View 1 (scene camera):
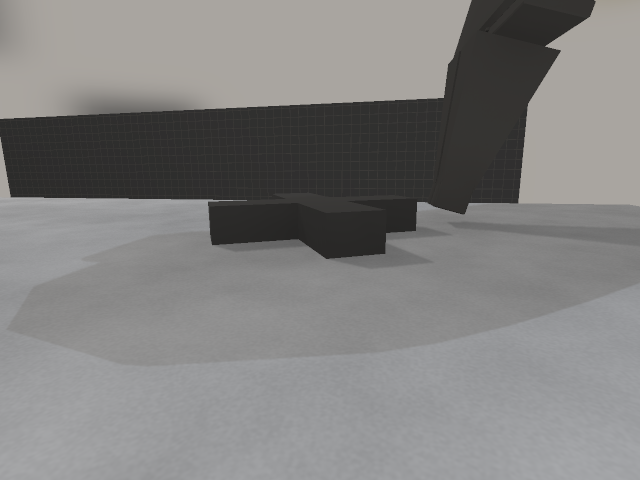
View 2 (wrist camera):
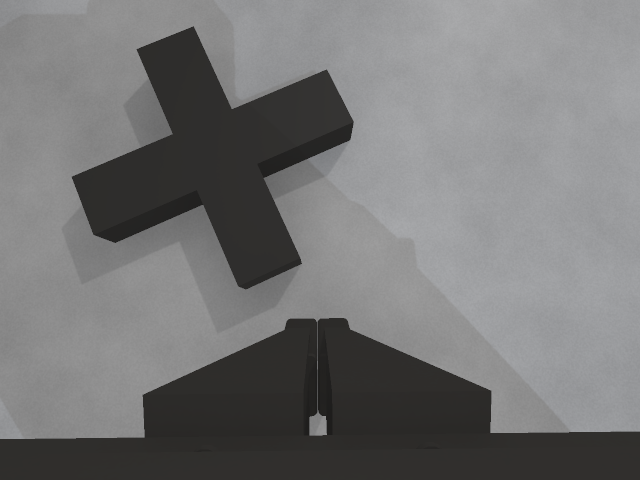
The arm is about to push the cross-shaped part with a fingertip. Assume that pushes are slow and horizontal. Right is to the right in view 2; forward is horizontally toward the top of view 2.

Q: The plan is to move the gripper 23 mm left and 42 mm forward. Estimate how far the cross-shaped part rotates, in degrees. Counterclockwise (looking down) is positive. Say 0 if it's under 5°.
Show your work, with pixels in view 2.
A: The push goes from (317, 342) to (256, 226).
In view 2, it goes mostly up.
The center of mass is at (219, 157).
The push's line passes through the center of mass.
Pushing up, through the center of mass, slides it with almost no turn.
Answer: 0
